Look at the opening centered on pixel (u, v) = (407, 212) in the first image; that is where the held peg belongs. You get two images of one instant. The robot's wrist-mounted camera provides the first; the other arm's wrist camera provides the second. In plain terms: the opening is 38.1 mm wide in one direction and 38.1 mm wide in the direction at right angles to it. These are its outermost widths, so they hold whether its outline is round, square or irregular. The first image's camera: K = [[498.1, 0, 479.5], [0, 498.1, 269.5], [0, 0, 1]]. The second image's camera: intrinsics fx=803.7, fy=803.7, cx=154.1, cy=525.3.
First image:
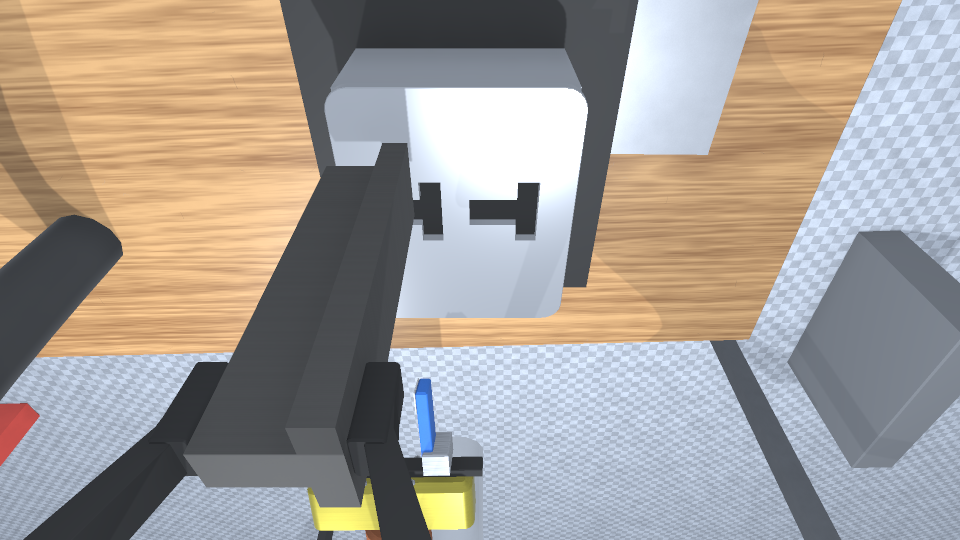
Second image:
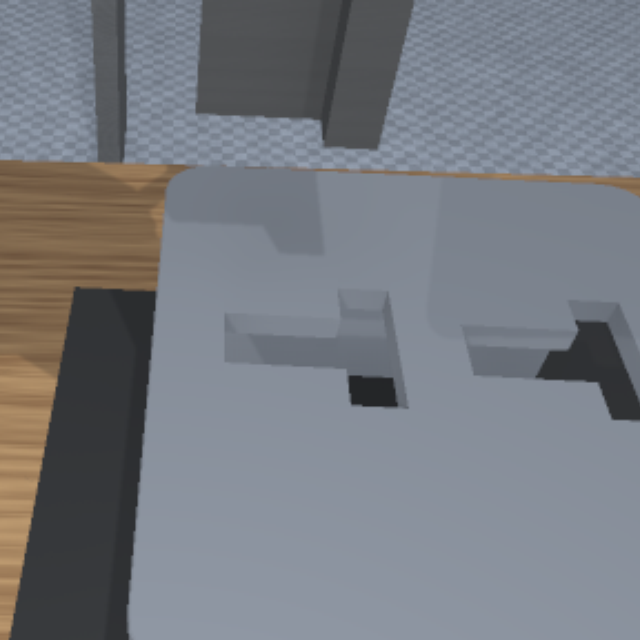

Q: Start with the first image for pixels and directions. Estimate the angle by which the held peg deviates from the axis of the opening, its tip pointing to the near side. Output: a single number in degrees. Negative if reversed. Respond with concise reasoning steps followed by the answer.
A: Tip at (370, 181)
50 mm back along its center line: (348, 247)
If it were straight, that would be at (348, 247)
The difference has a component of 0.0 px to the far side
At about 2.04 px/mm, that's 0.0 / 2.04 = 0.0 mm
Its rear end leans asin(0.0 / 50) = 0° that way
So: 0

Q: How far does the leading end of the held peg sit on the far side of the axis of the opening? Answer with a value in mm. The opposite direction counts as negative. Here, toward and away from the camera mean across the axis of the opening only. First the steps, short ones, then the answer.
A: The first image: tip at (370, 181), opening at (407, 212)
The second image: tip at (282, 99), opening at (311, 341)
Let g be the gap along the axis, d the offset away from the first image's camera, and s the offset to the right in the first image
s ≈ -21.6 mm
In the first image it looks -10.4 mm out along the axis: 0.56 g + 0.83 d + 0.06 s = -10.4
In the second image it looks 48.4 mm out along the axis: 0.77 g - 0.64 d - 0.08 s = 48.4
Solving: g = 33.0 mm, d = -33.2 mm
So: -33.2

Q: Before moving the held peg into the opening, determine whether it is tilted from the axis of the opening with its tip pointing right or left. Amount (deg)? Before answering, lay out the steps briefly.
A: Tip at (370, 181)
50 mm back along its center line: (348, 247)
If it were straight, that would be at (348, 247)
The difference has a component of 0.0 px right
At about 2.73 px/mm, that's 0.0 / 2.73 = 0.0 mm
Its rear end leans asin(0.0 / 50) = 0° that way
So: 0 degrees

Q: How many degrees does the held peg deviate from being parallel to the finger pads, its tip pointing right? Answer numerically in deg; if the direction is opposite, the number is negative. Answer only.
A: 0
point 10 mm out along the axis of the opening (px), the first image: (405, 222)
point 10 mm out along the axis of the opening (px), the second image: (319, 304)
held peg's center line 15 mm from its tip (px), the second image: (293, 23)
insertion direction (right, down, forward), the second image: [-0.02, 0.59, 0.81]
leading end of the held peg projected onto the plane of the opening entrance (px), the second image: (263, 234)
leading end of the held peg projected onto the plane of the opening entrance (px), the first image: (381, 148)

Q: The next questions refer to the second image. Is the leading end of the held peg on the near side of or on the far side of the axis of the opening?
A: far side

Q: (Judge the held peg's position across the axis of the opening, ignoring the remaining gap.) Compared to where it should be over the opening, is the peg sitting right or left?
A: left

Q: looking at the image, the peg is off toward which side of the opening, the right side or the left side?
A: the left side
